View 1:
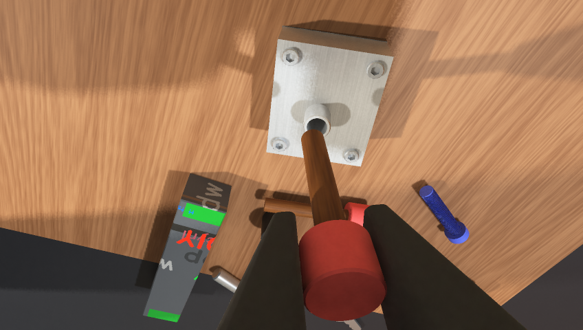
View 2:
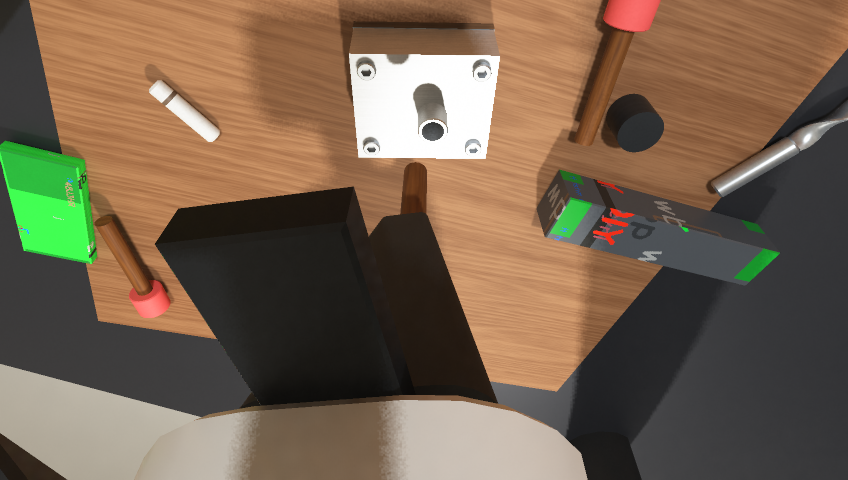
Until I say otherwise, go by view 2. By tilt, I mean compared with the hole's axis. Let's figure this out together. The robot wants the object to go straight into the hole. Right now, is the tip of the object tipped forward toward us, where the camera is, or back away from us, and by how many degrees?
Back away from us, 8 degrees.
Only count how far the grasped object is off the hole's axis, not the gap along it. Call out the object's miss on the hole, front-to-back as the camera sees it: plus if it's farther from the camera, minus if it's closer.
+1.8 mm
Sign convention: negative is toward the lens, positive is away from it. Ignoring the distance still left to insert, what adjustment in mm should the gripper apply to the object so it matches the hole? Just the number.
-1.8
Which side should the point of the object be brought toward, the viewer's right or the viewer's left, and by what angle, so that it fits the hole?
The viewer's left, 2°
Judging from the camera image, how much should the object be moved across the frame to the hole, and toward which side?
6.1 mm toward the right
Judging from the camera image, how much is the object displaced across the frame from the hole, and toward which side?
6.1 mm toward the left
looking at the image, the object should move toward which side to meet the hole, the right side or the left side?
the right side
